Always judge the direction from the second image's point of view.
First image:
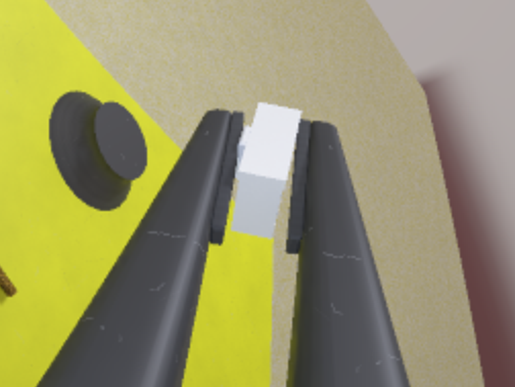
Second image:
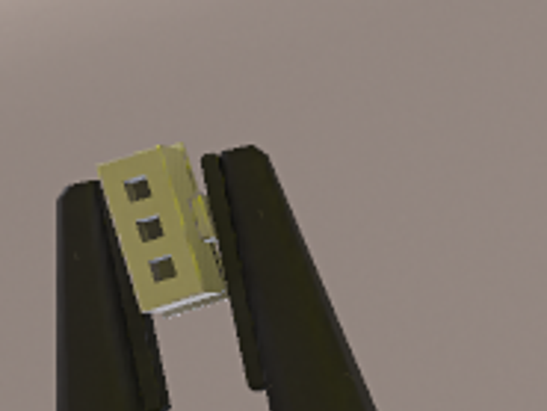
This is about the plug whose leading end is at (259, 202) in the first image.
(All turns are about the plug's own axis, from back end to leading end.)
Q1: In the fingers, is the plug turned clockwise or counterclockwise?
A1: counterclockwise
